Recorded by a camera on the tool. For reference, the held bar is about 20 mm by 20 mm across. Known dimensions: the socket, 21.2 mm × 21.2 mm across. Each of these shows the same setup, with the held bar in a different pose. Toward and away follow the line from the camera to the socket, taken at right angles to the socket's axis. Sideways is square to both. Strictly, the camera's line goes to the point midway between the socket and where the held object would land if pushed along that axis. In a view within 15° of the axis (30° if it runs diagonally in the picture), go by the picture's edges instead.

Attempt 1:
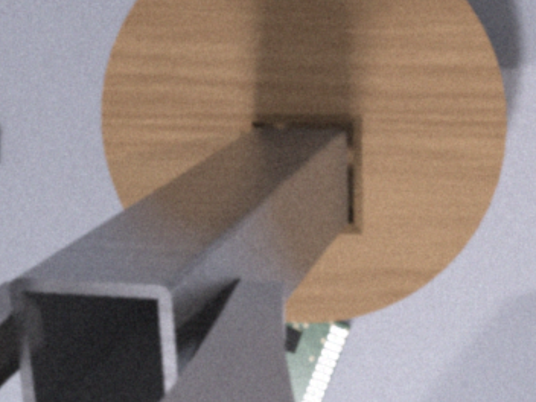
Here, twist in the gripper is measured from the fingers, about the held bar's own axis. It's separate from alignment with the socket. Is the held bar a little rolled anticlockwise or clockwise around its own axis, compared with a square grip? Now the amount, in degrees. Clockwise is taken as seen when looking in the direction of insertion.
0 degrees

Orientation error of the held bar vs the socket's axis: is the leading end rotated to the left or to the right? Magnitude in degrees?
8 degrees right

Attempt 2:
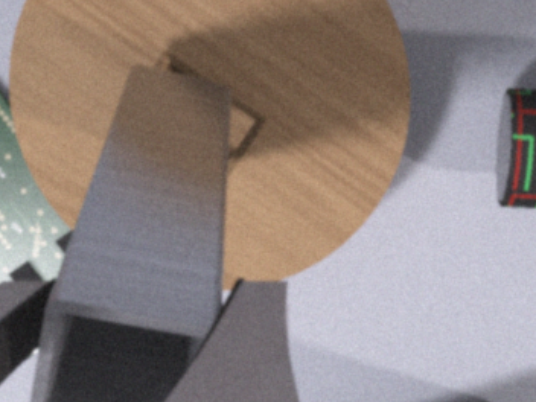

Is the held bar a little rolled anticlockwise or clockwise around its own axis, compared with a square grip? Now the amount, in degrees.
16 degrees clockwise

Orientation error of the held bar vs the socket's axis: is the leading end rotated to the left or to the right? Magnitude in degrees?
7 degrees left

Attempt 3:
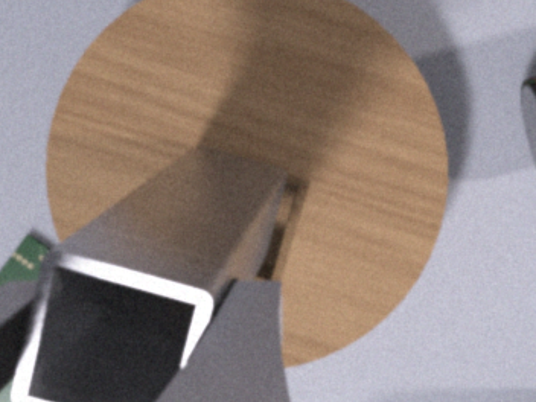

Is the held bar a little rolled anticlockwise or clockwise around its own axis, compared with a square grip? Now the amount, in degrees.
16 degrees clockwise

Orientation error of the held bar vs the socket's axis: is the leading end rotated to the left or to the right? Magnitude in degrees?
4 degrees right

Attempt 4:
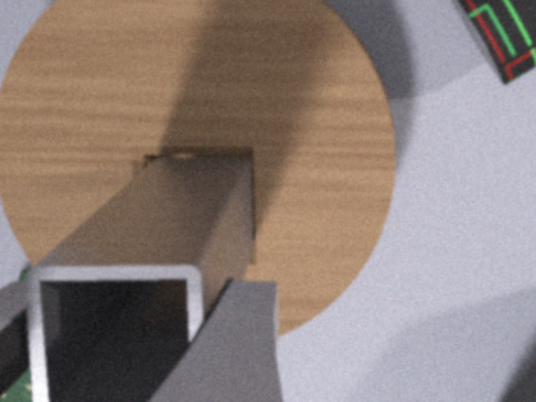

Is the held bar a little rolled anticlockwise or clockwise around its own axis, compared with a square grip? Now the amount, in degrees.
0 degrees

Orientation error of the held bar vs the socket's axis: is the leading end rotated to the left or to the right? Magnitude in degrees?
4 degrees left

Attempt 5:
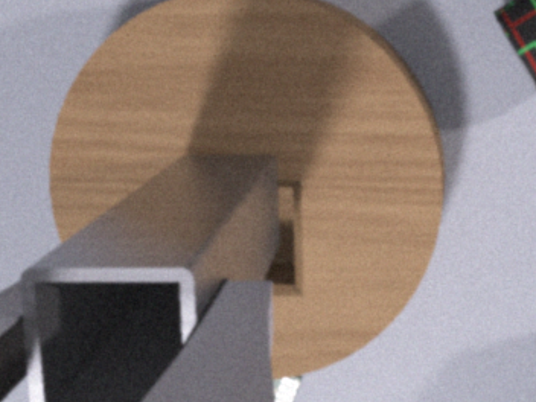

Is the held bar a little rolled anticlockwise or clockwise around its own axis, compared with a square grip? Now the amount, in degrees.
0 degrees

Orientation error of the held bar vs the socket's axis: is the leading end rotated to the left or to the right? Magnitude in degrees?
5 degrees left

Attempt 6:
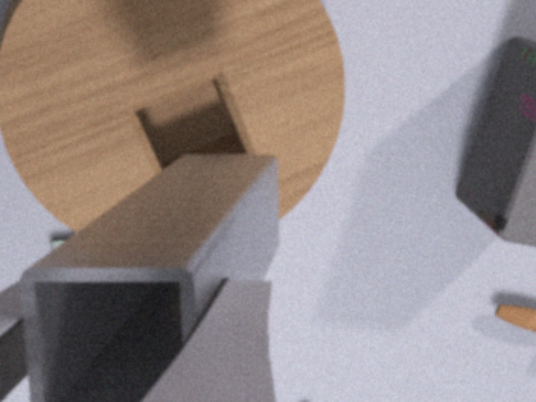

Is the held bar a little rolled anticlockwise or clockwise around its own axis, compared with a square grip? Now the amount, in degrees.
0 degrees

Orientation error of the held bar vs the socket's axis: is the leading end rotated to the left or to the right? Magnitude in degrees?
12 degrees right
